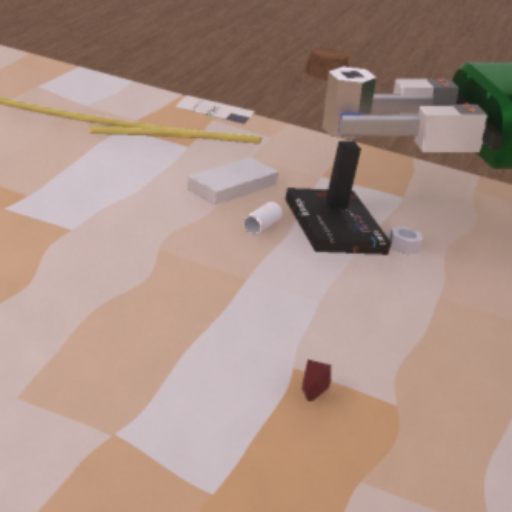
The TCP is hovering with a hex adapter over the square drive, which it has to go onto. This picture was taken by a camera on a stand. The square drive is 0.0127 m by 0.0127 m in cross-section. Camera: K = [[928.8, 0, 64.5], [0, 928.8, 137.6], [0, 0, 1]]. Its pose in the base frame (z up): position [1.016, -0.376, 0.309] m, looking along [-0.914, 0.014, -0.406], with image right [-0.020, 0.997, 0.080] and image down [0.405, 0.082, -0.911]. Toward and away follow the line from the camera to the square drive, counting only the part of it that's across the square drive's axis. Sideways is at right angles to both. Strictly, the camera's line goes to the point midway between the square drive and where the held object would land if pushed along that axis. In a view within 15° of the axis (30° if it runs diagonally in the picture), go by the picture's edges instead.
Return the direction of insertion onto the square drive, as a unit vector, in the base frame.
[0.00, 0.00, -1.00]
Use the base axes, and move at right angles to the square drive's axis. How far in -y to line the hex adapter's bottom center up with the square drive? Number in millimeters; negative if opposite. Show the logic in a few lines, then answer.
Move right ≈ 5.3 mm, along [0.33, 0.95, 0.00]
Move away from the camera ≈ 1.6 mm, along [-0.95, 0.33, 0.00]
y: 5.3 × 0.95 + 1.6 × 0.33 = 5.6 mm
So: -5.6
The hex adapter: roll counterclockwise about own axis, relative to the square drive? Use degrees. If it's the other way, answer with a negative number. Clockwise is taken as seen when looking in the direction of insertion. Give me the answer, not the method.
6
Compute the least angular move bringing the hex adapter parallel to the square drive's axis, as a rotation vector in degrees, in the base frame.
[-5, 0, 0]
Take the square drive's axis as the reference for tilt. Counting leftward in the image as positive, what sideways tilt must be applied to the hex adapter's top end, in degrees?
-4°
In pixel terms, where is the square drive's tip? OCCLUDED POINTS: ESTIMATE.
[350, 144]
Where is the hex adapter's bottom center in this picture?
[344, 130]
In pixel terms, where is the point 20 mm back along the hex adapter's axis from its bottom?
[348, 104]
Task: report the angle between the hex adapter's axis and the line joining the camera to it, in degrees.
67
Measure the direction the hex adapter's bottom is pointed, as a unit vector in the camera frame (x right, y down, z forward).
[0.00, 0.91, 0.41]
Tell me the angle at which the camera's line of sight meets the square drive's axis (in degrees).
68
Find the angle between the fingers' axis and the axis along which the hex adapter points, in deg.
90
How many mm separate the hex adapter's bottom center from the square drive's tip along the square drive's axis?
9.6 mm
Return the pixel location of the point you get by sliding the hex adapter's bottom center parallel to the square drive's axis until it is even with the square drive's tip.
[342, 143]
